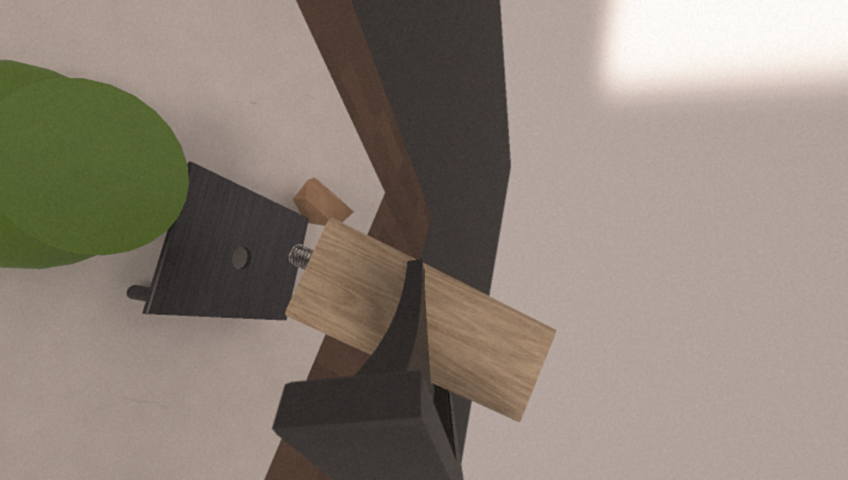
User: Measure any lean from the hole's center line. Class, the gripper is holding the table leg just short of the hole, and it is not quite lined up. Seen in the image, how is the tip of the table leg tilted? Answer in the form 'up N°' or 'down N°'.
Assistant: up 17°

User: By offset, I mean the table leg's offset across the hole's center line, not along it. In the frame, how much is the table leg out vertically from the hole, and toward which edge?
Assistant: 4 mm, toward the top edge

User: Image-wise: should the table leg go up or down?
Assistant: Down

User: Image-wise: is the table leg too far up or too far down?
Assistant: Too far up

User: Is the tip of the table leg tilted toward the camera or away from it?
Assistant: toward

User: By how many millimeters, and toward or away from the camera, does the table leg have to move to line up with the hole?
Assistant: 3 mm away from the camera.
